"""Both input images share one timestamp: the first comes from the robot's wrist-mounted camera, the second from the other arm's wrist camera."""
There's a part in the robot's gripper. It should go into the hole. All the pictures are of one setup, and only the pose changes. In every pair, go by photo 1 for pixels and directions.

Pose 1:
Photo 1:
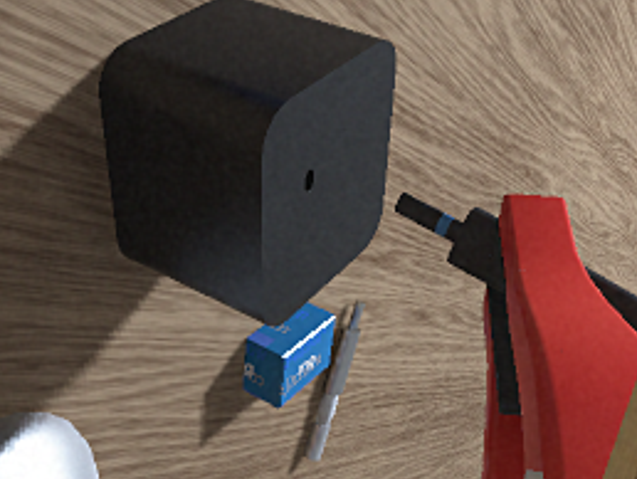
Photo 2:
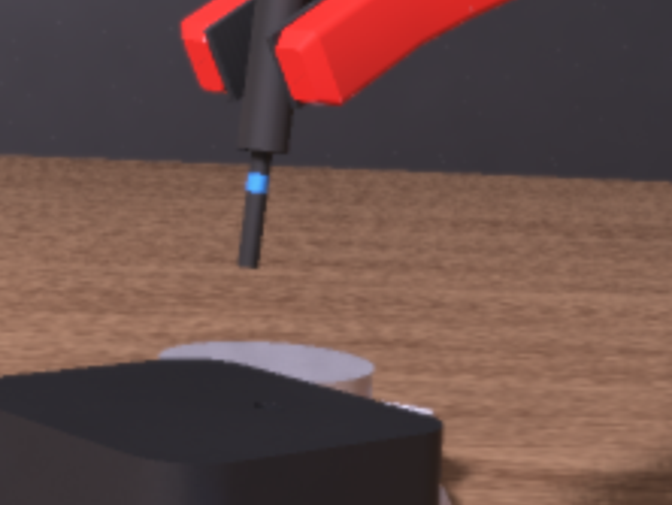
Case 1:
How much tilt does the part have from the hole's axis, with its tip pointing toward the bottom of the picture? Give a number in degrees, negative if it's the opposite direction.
-6

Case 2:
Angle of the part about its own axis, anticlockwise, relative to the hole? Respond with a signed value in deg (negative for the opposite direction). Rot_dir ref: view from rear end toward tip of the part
-31

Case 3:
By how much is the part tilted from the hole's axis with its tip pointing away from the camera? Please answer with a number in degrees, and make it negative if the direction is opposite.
+5
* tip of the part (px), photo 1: (400, 202)
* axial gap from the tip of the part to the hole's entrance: 18.5 mm

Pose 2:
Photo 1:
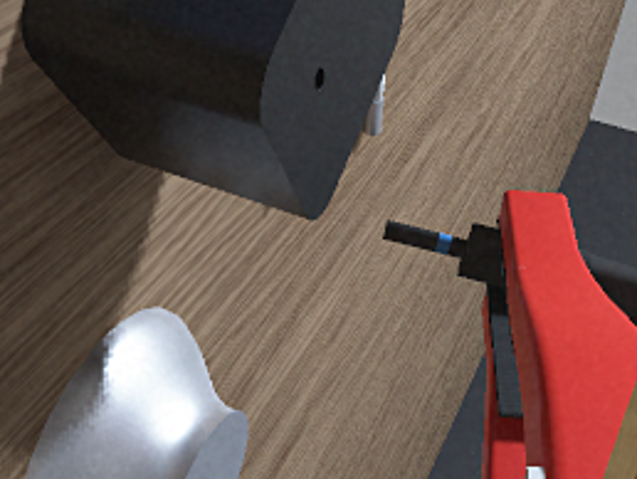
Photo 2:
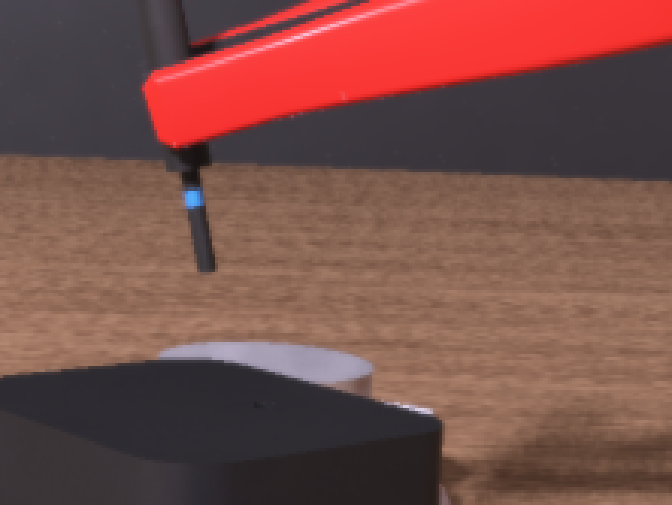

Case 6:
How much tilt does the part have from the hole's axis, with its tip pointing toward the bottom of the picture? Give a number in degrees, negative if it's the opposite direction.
+3

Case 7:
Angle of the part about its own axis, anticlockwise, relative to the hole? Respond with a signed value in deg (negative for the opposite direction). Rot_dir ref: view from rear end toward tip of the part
-29

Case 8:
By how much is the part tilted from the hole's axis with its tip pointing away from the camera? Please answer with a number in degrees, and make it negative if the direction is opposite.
-13
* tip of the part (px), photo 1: (384, 229)
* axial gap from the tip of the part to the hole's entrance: 12.9 mm

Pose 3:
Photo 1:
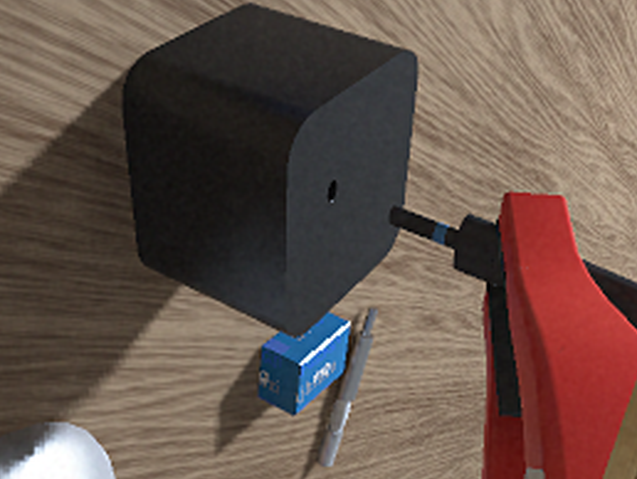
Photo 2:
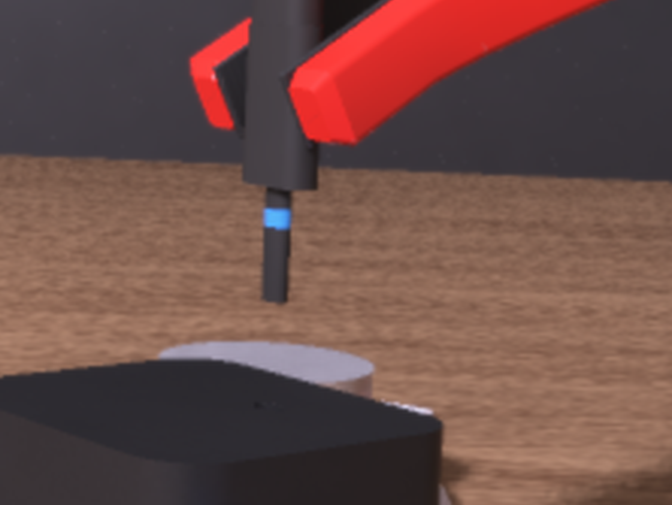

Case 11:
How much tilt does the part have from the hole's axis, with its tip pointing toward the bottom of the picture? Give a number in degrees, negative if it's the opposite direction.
0

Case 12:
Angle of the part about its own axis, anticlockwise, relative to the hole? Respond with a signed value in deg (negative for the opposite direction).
0

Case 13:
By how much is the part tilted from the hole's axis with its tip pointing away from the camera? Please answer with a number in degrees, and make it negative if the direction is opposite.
0
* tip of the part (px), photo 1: (392, 214)
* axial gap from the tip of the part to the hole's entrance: 13.9 mm

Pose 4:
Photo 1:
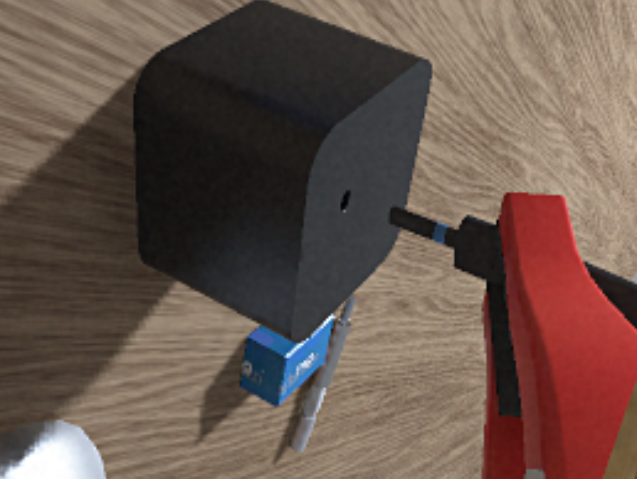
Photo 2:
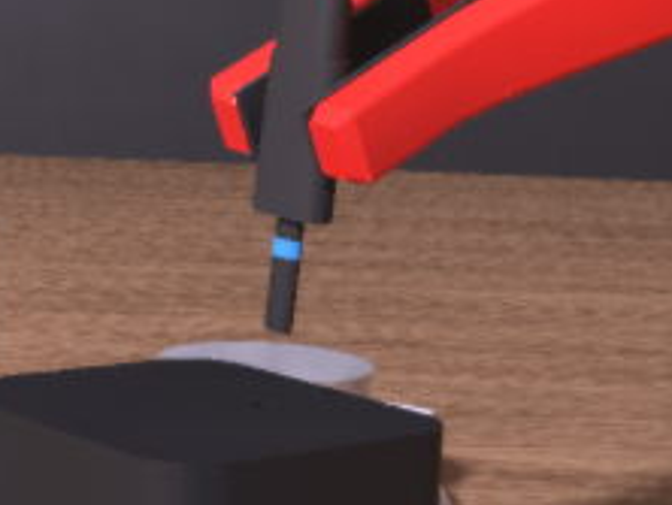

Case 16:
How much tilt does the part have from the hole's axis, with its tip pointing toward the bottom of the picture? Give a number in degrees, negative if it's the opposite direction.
+2

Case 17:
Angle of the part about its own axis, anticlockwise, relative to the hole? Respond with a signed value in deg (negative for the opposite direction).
+7

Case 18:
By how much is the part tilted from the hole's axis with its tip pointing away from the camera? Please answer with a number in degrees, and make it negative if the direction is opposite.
+4
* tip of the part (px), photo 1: (392, 214)
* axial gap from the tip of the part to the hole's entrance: 10.3 mm
